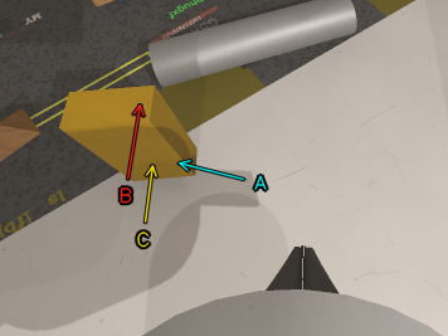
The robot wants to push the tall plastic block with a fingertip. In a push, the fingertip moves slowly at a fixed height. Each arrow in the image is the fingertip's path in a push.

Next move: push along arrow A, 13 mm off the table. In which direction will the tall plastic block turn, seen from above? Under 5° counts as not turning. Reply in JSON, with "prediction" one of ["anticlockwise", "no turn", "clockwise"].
{"prediction": "no turn"}
